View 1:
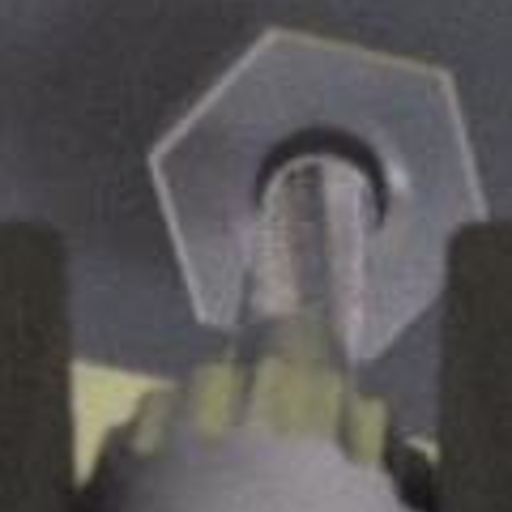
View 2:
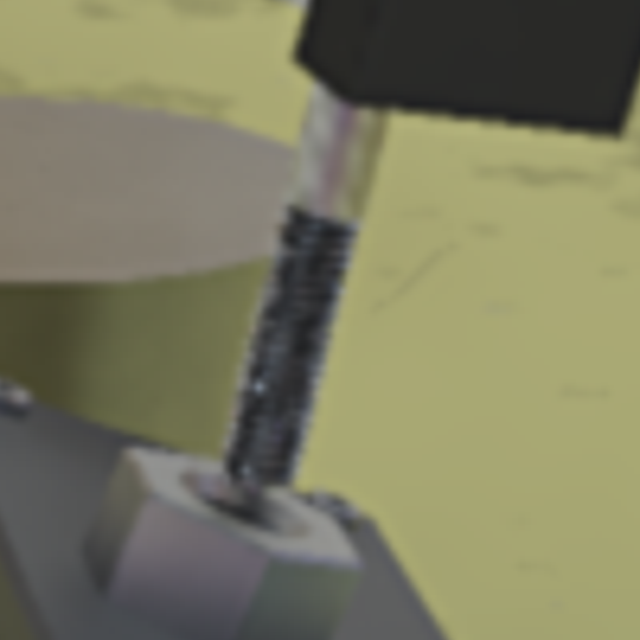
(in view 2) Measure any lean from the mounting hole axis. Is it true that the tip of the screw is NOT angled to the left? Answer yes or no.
yes
